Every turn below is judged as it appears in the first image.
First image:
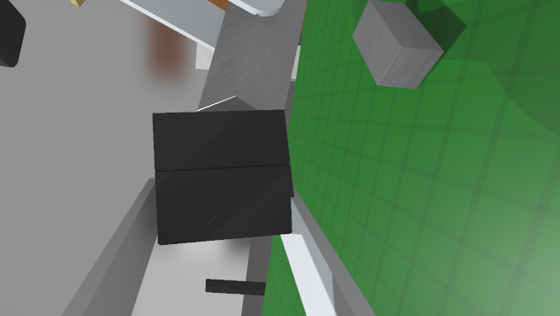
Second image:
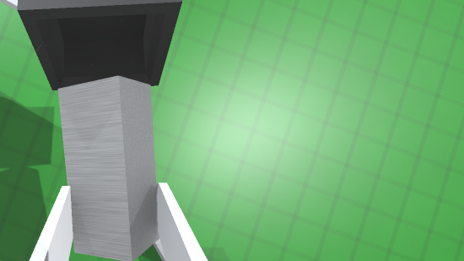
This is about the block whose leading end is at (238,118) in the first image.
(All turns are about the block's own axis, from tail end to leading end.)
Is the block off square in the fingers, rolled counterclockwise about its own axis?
no
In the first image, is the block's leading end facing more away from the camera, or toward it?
toward
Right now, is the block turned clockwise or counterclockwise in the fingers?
clockwise
